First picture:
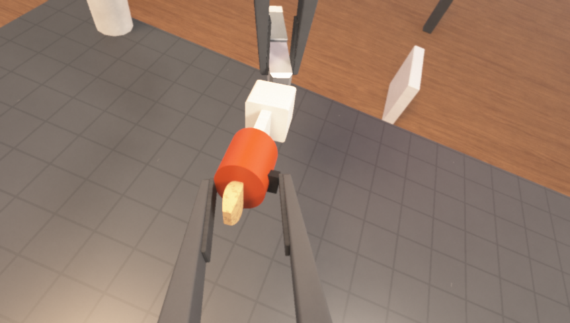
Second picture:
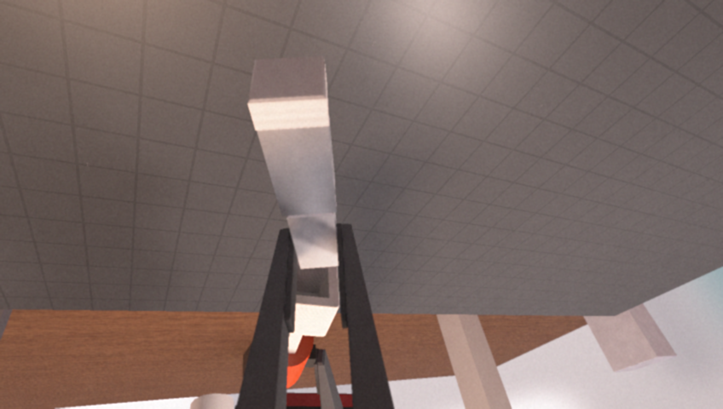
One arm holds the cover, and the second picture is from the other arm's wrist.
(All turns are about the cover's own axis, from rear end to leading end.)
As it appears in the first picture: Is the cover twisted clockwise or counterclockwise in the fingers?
clockwise
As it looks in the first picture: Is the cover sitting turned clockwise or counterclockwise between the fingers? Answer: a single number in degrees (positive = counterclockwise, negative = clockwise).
-6
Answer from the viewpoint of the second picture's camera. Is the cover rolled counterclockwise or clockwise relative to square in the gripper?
counterclockwise
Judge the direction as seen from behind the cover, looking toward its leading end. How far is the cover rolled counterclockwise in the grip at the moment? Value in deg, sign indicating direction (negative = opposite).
-6
